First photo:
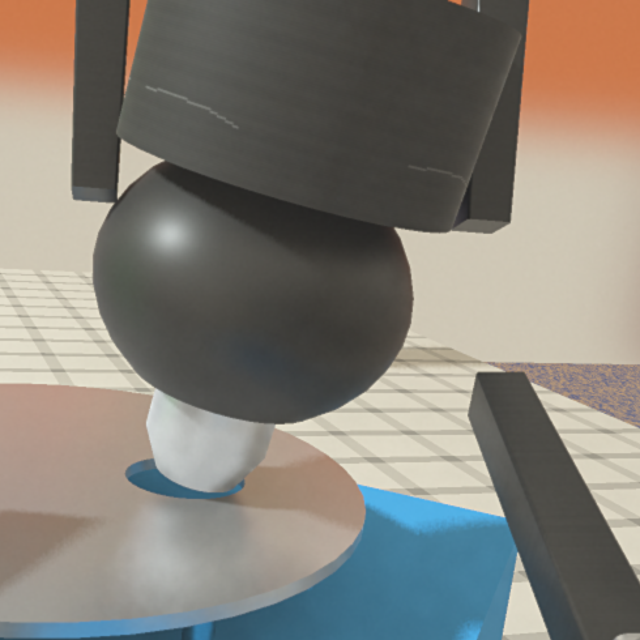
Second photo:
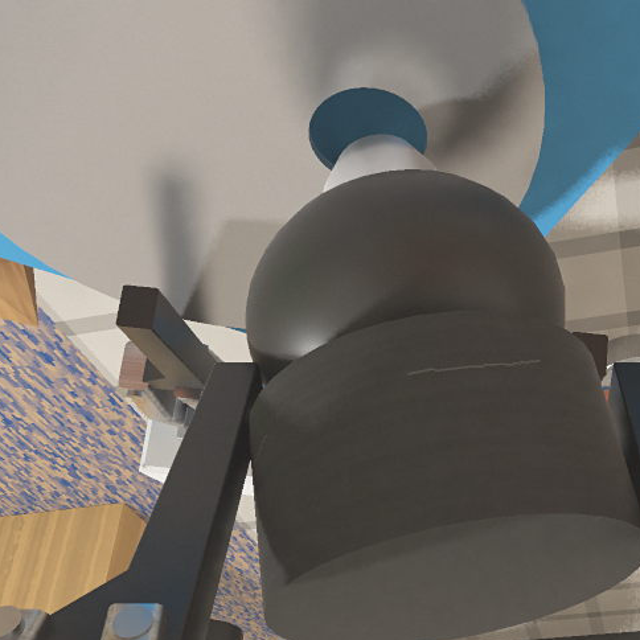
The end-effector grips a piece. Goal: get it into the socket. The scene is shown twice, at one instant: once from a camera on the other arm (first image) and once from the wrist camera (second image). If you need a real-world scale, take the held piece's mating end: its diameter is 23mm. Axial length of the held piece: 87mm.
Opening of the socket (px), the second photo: (368,137)
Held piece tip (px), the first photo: (196,471)
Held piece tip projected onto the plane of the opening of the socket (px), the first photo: (194,485)
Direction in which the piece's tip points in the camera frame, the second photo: [-0.18, -0.85, 0.49]
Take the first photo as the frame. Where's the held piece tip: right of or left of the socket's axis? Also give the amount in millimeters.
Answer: Right, 2.0 mm
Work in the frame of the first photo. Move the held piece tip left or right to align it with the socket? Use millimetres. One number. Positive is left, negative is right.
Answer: 2.0
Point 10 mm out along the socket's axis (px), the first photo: (189,427)
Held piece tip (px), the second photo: (377,163)
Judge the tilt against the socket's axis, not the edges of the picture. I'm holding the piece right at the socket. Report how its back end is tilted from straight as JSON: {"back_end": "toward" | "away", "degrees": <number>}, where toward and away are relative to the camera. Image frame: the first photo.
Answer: {"back_end": "toward", "degrees": 5}
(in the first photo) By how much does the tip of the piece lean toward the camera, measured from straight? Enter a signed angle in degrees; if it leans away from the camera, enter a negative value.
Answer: -5°
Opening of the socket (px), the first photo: (185,476)
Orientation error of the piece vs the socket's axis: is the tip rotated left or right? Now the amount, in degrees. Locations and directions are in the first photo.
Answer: Left, 11°
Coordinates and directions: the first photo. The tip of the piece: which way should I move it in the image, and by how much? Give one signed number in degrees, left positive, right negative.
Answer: -11°
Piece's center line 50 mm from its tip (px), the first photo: (273,213)
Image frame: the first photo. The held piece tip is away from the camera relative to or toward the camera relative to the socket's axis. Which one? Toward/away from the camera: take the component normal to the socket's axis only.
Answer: Toward
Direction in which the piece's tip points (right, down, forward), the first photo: [-0.26, 0.91, 0.33]
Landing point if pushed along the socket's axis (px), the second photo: (377,154)
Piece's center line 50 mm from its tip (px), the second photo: (419,380)
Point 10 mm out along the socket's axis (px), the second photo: (365,172)
